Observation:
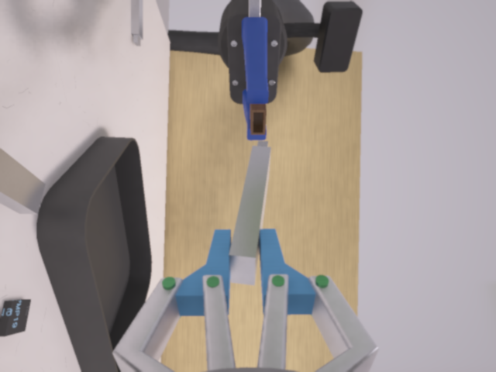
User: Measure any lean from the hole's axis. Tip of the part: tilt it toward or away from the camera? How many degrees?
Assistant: Toward, 3.2°

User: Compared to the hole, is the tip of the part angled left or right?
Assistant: Right.

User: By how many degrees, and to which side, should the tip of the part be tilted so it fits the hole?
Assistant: 8.3° to the left

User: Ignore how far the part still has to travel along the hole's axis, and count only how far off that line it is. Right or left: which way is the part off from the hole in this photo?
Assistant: It's off to the right.

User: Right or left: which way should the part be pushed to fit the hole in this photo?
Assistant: It should be pushed to the left.

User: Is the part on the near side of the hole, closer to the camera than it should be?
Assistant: No

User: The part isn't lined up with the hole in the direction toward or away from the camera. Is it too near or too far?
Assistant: Too far

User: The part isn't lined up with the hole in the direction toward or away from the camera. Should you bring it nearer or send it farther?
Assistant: Nearer
